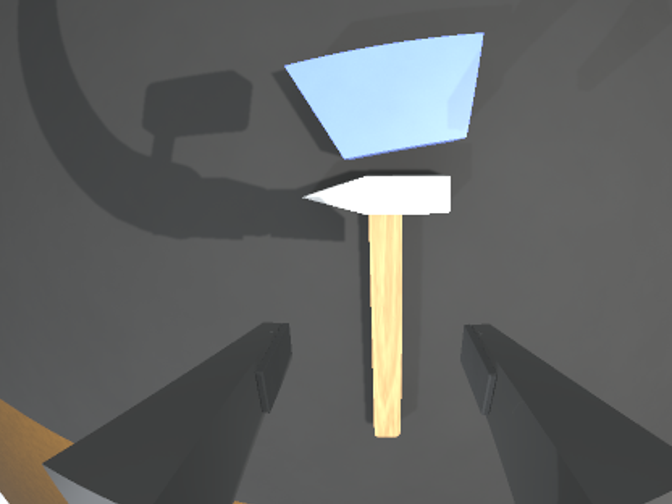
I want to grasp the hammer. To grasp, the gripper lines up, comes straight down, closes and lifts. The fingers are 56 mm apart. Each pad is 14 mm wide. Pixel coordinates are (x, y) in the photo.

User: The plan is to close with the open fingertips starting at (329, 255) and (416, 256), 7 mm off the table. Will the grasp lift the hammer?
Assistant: Yes
